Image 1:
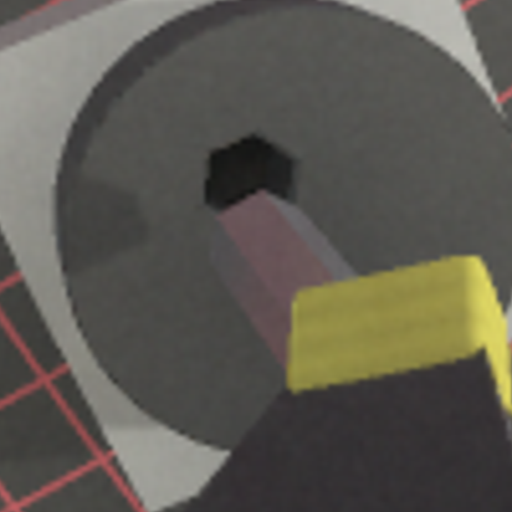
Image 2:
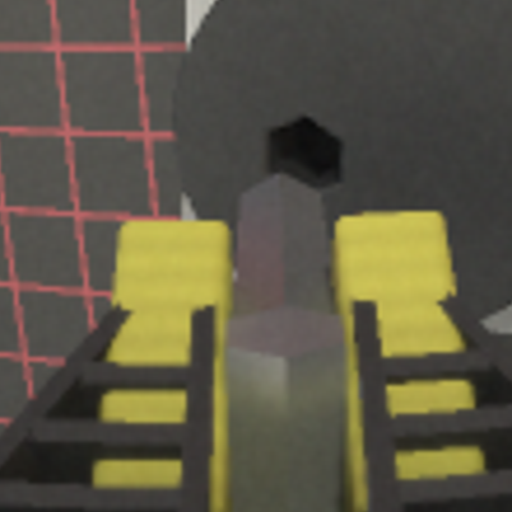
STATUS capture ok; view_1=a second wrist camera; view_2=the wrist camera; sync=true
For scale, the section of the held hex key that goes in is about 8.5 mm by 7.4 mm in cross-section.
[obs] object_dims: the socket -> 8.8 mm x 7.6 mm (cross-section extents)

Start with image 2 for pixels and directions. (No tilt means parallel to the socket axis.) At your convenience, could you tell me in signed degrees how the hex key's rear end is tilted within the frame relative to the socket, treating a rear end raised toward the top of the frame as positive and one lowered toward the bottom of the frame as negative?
+3°
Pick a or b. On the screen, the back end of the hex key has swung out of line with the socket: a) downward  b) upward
b
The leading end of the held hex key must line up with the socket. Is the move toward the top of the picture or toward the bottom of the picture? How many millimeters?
Up, 2.3 mm
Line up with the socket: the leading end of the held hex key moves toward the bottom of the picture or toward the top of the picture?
Up
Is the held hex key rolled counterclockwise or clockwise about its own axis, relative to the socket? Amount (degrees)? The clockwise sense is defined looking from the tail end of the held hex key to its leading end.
Counterclockwise, 4 deg
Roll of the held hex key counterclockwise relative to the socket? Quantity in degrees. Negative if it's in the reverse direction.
4
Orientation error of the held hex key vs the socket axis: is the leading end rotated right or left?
Left
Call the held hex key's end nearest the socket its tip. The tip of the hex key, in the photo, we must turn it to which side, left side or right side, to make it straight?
right
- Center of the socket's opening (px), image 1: (249, 183)
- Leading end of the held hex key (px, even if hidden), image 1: (253, 232)
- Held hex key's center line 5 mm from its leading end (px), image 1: (277, 263)
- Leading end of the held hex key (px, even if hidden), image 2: (281, 213)
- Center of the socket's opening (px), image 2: (302, 159)
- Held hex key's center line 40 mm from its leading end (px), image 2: (287, 407)
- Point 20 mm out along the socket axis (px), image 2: (234, 228)
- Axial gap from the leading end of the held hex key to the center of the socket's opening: 9.6 mm
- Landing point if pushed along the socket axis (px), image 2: (310, 180)
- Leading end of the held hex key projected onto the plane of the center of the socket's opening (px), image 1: (230, 202)
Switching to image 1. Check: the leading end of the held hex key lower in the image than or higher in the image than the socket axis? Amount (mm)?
Lower, 1.7 mm
